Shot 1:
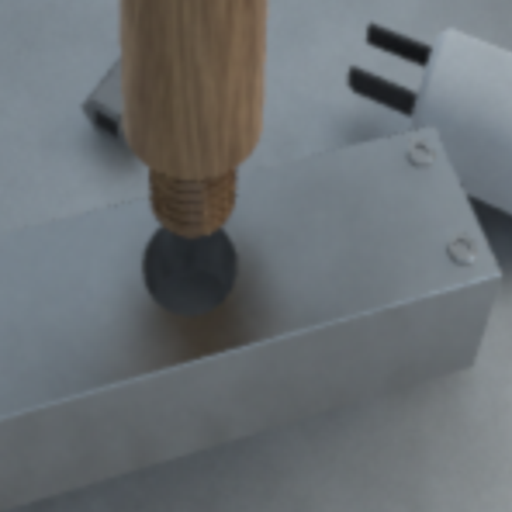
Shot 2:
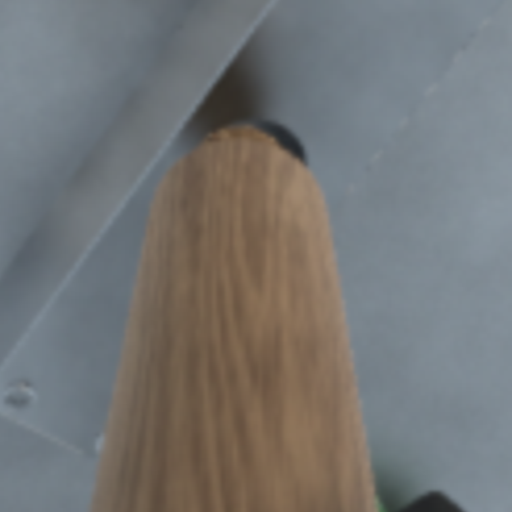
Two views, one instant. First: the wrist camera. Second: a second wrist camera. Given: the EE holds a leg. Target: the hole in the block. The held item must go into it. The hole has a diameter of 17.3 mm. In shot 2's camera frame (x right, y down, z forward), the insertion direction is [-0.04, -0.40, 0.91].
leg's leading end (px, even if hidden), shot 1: x=192, y=198
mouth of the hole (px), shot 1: x=189, y=263
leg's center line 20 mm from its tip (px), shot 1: x=193, y=118
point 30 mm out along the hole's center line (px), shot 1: x=187, y=174
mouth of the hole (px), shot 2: x=253, y=168
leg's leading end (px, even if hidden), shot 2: x=239, y=174
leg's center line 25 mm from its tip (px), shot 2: x=238, y=237
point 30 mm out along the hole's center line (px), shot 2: x=275, y=265
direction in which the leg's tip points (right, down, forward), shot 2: [0.06, -0.28, 0.96]
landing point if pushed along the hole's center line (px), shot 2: x=232, y=141
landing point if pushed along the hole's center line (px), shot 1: x=193, y=230

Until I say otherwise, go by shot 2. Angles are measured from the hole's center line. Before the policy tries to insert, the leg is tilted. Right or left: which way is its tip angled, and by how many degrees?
Right, 4 degrees

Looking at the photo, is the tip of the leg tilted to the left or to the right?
To the right.

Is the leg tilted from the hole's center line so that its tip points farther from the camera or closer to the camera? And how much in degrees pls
9° farther

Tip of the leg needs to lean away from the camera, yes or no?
No

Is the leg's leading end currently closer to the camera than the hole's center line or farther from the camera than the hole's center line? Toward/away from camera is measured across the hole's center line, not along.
closer

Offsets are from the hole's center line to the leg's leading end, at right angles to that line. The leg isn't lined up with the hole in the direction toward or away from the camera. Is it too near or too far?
Too near

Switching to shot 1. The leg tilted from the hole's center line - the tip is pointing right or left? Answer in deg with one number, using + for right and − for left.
-1
